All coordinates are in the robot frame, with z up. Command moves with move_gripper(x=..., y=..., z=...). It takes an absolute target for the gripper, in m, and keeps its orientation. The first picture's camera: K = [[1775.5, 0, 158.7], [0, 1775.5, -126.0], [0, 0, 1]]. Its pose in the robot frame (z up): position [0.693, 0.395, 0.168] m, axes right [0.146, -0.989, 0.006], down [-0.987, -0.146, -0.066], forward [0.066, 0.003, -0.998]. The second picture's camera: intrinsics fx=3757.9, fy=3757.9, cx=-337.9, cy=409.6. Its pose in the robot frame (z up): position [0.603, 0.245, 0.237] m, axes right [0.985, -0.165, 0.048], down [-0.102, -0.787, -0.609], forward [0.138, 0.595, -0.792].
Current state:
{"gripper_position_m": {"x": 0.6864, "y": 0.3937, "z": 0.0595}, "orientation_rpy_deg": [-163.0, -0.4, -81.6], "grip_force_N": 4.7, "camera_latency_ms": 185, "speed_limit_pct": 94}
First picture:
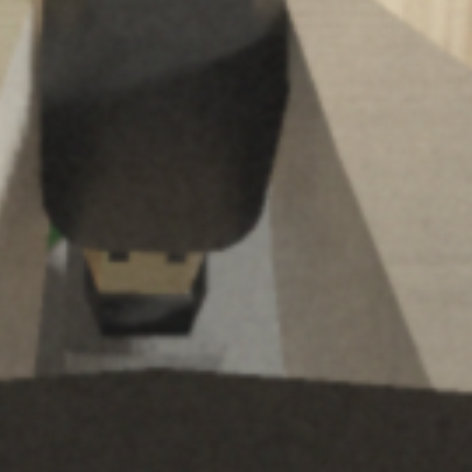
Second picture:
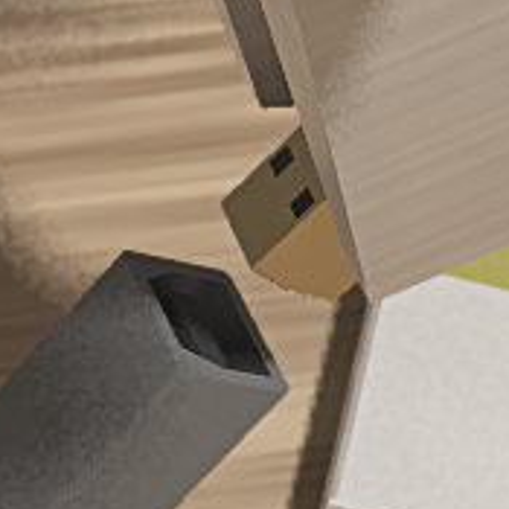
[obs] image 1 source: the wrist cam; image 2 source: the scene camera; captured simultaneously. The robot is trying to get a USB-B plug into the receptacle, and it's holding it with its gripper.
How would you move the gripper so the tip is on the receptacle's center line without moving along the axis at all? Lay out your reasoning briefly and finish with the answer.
Now at {"x": 0.6864, "y": 0.3937, "z": 0.0595}
Move by {"x": 0.0002, "y": -0.0001, "z": -0.0001}
x: 0.6864 + 0.0002 = 0.6866
y: 0.3937 - 0.0001 = 0.3936
z: 0.0595 - 0.0001 = 0.0594
=> move_gripper(x=0.6866, y=0.3936, z=0.0594)
